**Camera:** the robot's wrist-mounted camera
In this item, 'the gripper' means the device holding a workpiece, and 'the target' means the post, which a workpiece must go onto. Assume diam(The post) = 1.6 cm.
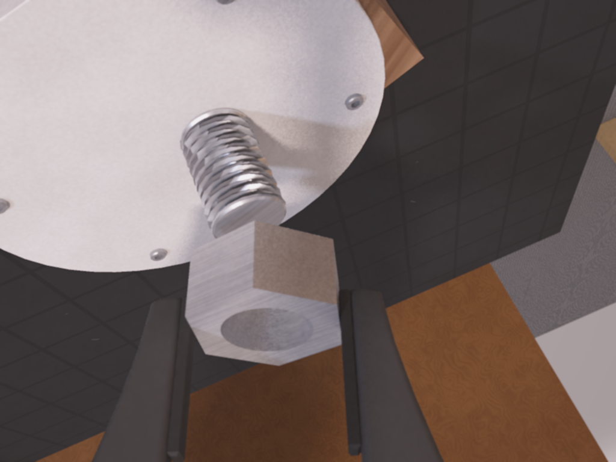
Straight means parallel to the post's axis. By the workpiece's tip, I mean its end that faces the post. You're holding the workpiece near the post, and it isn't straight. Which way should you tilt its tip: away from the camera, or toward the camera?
toward
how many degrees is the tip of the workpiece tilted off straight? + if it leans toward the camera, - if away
-8°
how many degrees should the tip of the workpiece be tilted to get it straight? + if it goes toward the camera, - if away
+8°
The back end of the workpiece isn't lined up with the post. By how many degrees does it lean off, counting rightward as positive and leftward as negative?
-19°
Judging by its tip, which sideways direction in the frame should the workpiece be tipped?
Left
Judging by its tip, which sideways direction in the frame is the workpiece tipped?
Right
